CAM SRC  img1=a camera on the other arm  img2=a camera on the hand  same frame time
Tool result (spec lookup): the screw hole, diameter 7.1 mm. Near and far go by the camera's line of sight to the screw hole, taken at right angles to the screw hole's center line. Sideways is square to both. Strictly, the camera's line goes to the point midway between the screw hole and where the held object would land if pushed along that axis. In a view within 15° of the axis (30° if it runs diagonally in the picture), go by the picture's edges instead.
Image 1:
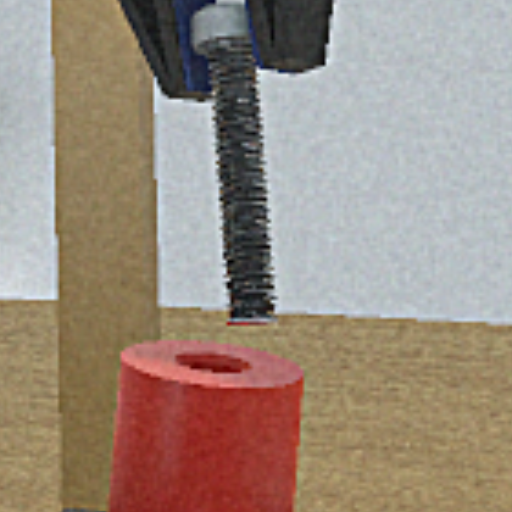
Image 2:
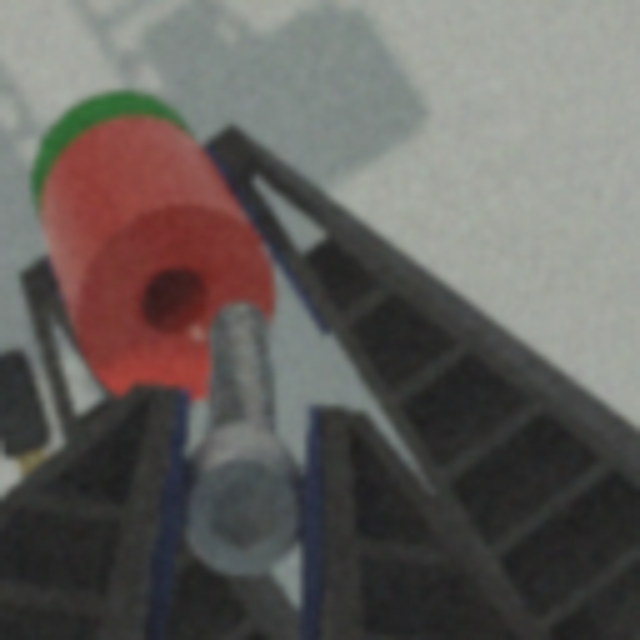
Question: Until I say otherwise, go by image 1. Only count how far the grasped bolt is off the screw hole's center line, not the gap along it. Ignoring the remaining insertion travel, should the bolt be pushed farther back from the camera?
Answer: Yes.
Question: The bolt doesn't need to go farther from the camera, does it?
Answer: Yes, it does.
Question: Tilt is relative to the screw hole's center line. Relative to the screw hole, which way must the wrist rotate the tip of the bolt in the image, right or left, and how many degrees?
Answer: Left, 9 degrees
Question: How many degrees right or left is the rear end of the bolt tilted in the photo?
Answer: 9° left.
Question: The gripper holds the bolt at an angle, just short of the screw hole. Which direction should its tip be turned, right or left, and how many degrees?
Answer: Left, 9 degrees
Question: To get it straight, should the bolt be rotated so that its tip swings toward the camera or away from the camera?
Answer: Away from the camera
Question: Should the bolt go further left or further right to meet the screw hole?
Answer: left
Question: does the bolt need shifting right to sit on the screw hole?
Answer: no
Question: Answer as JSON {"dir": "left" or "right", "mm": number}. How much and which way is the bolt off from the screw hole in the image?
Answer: {"dir": "right", "mm": 4}
